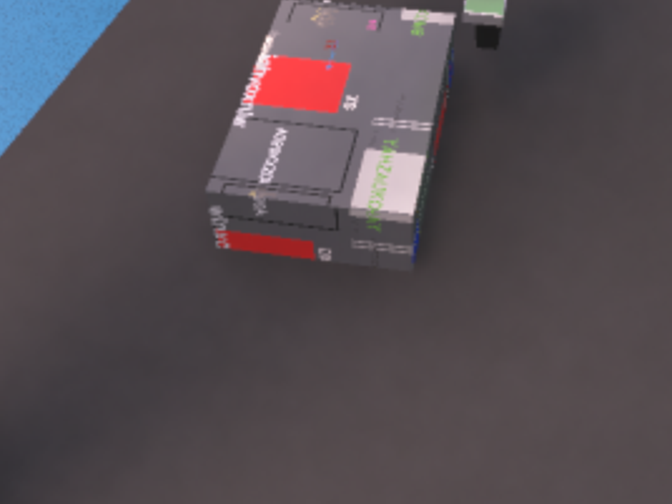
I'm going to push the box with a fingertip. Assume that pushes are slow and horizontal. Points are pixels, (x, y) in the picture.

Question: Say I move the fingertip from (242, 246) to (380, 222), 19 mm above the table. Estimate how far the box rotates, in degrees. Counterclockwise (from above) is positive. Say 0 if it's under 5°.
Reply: 13
